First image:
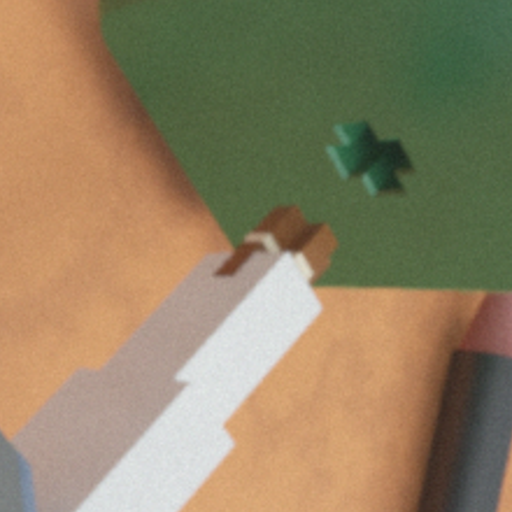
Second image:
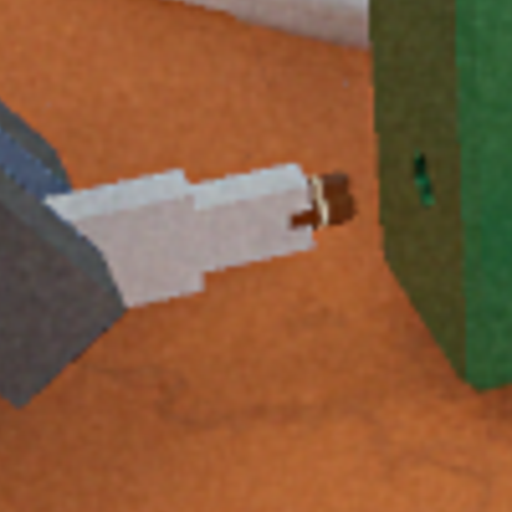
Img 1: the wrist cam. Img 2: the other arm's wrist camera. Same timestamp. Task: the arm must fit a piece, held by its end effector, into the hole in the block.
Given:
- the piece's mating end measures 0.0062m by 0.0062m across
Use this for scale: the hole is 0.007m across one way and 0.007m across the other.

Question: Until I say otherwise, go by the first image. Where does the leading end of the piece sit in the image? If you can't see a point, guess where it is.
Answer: (304, 233)

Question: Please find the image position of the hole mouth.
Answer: (370, 160)

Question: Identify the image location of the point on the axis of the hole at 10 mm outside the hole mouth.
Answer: (301, 236)

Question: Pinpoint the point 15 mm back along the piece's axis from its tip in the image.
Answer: (193, 357)

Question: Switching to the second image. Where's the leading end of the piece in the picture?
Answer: (349, 196)

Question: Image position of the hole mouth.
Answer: (422, 180)

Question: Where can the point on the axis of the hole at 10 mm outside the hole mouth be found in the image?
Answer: (346, 196)

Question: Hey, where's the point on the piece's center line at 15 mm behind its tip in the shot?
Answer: (233, 221)

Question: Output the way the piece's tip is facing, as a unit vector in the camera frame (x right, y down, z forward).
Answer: [0.94, -0.23, 0.25]

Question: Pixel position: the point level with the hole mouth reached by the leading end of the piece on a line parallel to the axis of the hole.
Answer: (422, 180)

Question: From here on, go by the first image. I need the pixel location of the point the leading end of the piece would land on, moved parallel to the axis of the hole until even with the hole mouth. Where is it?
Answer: (370, 160)

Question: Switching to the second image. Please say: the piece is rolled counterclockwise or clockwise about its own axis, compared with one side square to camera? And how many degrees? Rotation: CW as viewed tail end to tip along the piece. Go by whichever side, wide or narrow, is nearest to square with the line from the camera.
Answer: Can't tell exactly from this view: probably between 57.0° clockwise and 10.0° clockwise. I'd look again from closer, or from another side.
